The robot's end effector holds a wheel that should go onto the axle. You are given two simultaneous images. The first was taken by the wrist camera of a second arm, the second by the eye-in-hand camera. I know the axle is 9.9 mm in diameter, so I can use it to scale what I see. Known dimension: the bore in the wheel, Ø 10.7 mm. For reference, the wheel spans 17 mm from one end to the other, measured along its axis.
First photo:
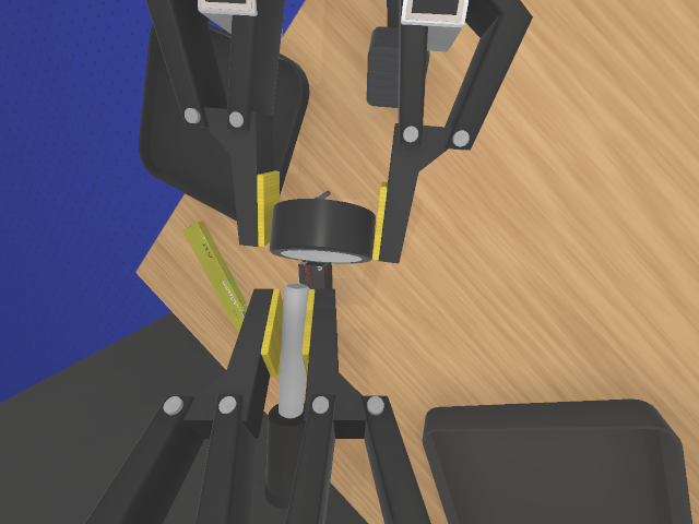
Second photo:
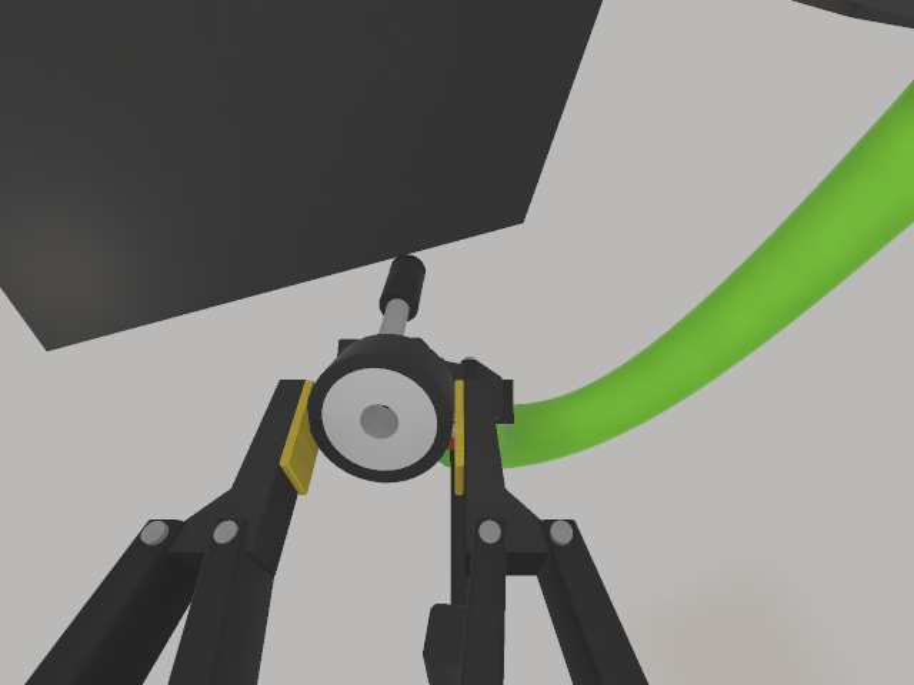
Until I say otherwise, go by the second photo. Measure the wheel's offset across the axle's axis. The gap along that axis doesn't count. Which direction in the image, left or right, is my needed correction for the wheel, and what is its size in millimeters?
Left, 5 mm
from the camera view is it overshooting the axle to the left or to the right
to the right
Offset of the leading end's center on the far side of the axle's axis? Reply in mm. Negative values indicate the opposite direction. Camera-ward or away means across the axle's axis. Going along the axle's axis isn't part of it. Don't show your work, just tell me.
-9
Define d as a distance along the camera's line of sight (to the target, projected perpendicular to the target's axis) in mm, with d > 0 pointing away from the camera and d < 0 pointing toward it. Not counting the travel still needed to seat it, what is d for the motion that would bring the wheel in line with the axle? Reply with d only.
9
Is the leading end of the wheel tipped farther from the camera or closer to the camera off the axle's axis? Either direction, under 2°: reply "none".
Farther
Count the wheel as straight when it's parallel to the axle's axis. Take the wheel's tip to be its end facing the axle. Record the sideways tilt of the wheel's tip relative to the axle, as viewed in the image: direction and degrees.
Right, 6.6°
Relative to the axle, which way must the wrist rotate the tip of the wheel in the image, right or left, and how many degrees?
Left, 6.6 degrees
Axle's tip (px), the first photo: [297, 286]
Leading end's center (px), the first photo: [321, 257]
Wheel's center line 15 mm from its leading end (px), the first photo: [324, 219]
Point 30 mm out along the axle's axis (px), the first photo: [301, 204]
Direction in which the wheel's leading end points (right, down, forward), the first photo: [-0.06, 0.99, -0.12]
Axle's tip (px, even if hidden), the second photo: [377, 387]
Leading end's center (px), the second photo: [392, 394]
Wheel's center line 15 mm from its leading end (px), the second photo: [380, 418]
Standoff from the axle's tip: 11 mm
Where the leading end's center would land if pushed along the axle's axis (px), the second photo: [396, 371]
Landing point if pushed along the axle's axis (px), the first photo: [320, 283]
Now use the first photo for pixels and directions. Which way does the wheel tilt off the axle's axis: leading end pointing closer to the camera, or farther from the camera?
Closer
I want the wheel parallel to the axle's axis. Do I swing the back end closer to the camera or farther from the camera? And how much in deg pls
Closer, 16.8°
